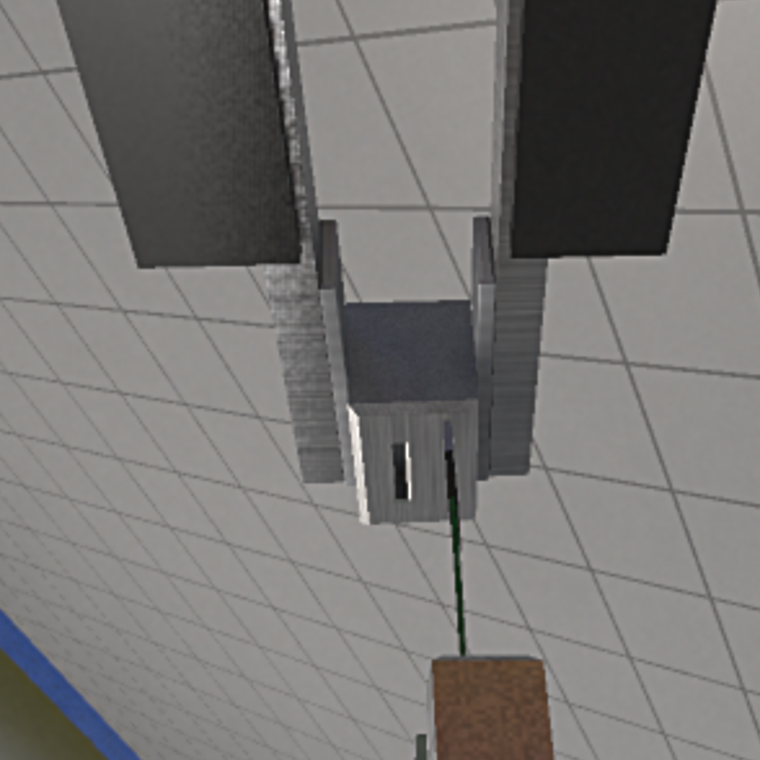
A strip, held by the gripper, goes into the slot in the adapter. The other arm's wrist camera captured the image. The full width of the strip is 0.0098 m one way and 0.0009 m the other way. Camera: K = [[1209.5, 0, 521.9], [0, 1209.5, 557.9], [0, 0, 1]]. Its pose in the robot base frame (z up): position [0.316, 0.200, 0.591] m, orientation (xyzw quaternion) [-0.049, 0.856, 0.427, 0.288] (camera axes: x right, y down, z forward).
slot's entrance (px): [400, 474]
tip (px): [449, 449]
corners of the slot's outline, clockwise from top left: [392, 445], [405, 445], [408, 500], [396, 501]
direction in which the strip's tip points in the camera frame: [-0.08, -0.83, 0.55]
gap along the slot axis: 3.4 mm
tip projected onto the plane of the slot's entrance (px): [448, 425]

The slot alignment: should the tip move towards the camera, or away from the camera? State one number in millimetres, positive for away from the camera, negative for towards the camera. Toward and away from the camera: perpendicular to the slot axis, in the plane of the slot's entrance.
8.3

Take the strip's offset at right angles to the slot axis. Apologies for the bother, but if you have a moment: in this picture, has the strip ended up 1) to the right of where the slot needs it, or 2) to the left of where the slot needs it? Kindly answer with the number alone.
1

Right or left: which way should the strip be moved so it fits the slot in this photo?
left

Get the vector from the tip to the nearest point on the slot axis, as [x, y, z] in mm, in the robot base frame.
[6.2, 7.1, 3.5]

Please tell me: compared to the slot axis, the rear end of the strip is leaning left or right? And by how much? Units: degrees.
0°

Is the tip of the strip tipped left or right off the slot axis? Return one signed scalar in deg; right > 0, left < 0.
0

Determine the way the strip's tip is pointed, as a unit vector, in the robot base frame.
[0.59, -0.12, -0.80]
